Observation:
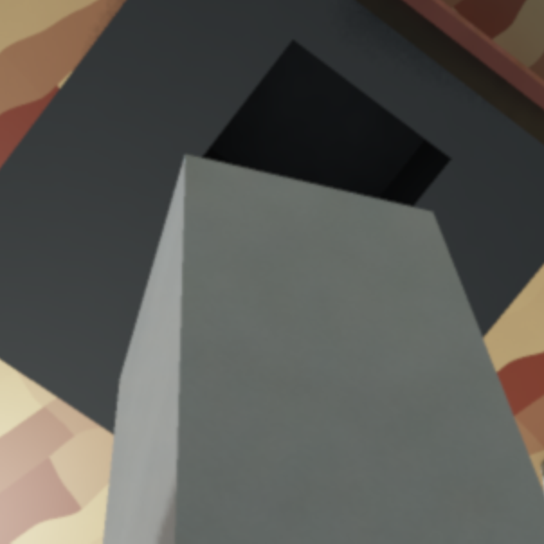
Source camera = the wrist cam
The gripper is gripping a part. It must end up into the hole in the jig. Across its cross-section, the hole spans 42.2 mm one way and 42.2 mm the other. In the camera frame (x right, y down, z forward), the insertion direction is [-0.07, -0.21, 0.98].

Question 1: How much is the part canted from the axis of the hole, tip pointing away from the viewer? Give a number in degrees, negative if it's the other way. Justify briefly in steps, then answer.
Tip at (276, 295)
50 mm back along its center line: (297, 478)
If it were straight, that would be at (239, 430)
The difference has a component of 37.5 px away from the viewer
At about 7.18 px/mm, that's 37.5 / 7.18 = 5.2 mm
Its back end leans asin(5.2 / 50) = 6° that way, so its tip points toward the viewer
Answer: -6
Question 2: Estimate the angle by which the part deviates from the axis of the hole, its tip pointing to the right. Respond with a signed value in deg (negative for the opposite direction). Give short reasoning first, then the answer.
Tip at (276, 295)
50 mm back along its center line: (297, 478)
If it were straight, that would be at (239, 430)
The difference has a component of 69.2 px to the right
At about 7.77 px/mm, that's 69.2 / 7.77 = 8.9 mm
Its back end leans asin(8.9 / 50) = 10° that way, so its tip points to the left
Answer: -10
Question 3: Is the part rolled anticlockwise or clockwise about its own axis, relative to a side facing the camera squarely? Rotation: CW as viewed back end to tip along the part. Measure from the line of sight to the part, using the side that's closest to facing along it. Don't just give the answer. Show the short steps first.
Across its tip, its midline runs from (151, 269) to (394, 319)
Square to the camera, that would run from (148, 312) to (400, 278)
So it's rolled about 22° clockwise
Answer: clockwise
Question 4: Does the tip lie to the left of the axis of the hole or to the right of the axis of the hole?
left
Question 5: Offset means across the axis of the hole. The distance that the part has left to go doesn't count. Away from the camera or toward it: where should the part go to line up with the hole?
Toward it
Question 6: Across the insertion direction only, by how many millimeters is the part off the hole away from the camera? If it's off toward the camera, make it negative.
+4.0 mm
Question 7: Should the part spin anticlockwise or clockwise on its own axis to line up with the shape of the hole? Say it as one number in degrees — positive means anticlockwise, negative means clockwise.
-20
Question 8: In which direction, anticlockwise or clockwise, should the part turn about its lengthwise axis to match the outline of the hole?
clockwise
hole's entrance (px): (313, 176)
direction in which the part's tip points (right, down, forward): [-0.21, -0.35, 0.91]
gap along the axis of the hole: 63.2 mm
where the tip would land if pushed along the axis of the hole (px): (305, 192)
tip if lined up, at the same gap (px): (287, 274)
